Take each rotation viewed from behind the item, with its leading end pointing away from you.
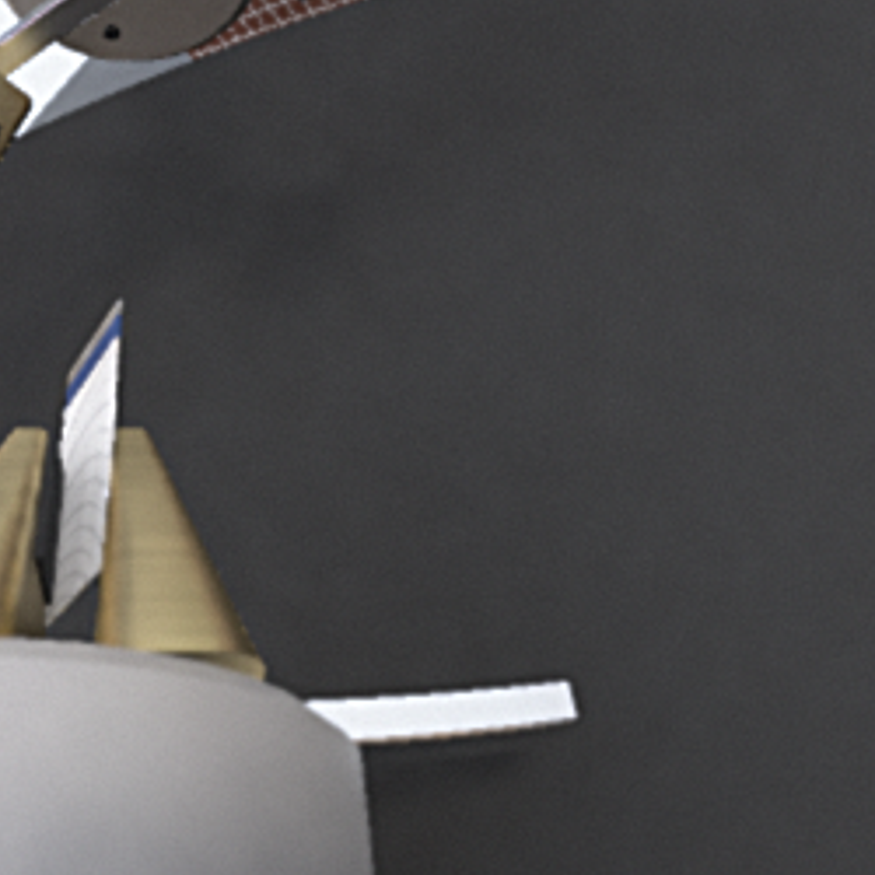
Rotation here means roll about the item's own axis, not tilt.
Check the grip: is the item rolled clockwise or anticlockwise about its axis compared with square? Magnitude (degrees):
Clockwise, 30°
